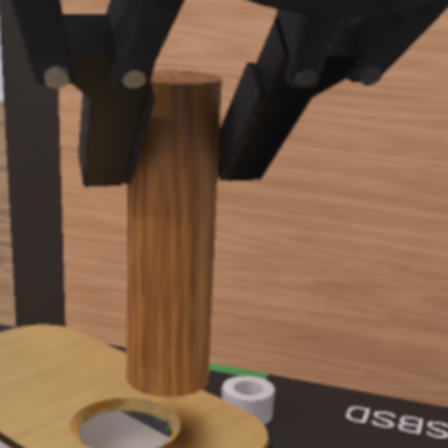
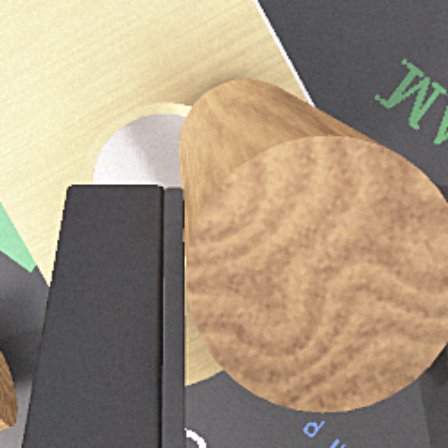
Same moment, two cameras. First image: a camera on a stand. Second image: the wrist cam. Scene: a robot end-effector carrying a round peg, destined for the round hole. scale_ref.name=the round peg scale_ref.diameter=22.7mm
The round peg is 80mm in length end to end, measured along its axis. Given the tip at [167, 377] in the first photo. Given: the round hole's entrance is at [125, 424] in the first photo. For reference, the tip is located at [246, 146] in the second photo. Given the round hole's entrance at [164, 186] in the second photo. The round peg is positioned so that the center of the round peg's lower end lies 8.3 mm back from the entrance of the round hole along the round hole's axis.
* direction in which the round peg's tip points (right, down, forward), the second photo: [-0.02, -0.07, 1.00]
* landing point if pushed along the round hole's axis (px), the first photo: [167, 404]
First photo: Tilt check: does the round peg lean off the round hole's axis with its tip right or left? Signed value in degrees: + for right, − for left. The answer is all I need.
0
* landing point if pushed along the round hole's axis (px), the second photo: [242, 140]
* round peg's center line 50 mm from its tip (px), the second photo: [282, 204]
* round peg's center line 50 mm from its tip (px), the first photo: [171, 200]
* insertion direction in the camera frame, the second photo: [-0.02, -0.07, 1.00]
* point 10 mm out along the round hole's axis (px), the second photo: [164, 196]
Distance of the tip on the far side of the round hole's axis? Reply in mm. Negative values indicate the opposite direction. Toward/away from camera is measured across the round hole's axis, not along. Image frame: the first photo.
11
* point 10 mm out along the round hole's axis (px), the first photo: [125, 390]
